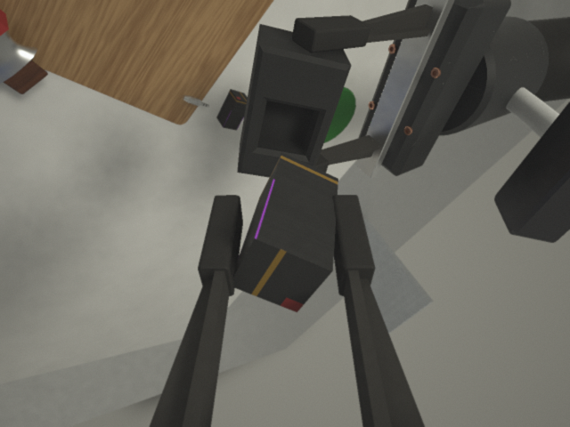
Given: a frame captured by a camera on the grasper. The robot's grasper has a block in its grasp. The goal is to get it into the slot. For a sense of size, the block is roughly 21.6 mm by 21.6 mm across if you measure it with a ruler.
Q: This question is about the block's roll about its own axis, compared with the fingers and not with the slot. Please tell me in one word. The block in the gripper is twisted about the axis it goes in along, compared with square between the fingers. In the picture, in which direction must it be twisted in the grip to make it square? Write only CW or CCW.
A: CCW

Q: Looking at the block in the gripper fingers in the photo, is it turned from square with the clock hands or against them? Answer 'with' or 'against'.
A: with

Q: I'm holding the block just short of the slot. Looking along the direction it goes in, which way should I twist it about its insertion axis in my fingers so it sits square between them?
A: Counterclockwise

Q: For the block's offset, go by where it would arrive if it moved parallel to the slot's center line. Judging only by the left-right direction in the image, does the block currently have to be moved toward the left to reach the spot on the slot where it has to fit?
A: Yes

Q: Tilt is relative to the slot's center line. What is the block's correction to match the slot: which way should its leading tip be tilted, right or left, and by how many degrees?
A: Left, 11 degrees

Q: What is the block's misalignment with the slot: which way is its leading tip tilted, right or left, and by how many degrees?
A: Right, 11 degrees

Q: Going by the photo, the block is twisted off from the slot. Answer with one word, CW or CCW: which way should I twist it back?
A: CCW

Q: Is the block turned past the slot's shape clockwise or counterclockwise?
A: clockwise

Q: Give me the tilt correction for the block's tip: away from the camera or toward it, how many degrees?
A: Toward the camera, 5°

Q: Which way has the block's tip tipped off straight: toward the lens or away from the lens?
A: Away from the lens, by 5°.

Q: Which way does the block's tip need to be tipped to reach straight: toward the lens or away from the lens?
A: Toward the lens, by 5°.

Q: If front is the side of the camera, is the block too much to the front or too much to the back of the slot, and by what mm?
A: Too much to the back, 3.2 mm.

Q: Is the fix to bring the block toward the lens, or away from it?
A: Toward the lens, 3.2 mm.

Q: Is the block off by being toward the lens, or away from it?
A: Away from the lens, 3.2 mm.
